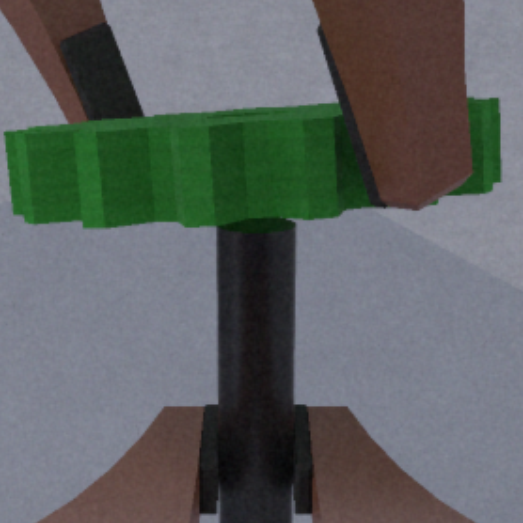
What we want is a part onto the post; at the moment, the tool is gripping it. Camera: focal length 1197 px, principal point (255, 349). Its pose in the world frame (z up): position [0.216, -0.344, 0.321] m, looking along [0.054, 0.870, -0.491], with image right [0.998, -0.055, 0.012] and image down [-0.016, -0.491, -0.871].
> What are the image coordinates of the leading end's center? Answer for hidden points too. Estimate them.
(256, 195)
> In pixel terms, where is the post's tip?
(256, 224)
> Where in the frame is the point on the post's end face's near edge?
(256, 233)
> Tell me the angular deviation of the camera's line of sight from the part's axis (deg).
85
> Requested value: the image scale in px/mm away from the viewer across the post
2.2
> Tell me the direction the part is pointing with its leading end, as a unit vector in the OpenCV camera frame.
[0.07, 0.97, 0.22]
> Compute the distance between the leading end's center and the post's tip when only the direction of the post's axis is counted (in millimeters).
3.2
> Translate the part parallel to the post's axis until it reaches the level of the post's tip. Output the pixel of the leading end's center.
(256, 228)
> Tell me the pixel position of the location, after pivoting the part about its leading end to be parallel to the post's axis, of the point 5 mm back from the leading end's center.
(256, 143)
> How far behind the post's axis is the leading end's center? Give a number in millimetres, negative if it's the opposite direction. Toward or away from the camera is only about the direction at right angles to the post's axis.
-1.6
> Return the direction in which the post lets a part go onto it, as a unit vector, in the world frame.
[0.00, -0.19, -0.98]
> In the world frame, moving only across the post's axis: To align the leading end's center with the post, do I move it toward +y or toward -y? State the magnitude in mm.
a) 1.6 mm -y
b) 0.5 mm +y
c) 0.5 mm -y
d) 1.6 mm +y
d
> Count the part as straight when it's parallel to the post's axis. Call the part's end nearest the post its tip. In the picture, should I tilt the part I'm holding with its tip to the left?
Yes
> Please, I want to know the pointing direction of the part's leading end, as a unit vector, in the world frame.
[0.06, -0.29, -0.96]
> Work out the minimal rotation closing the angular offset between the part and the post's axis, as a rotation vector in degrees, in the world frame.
[6, 3, -1]
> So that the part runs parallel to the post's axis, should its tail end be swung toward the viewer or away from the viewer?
toward
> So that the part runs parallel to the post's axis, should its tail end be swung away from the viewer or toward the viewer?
toward
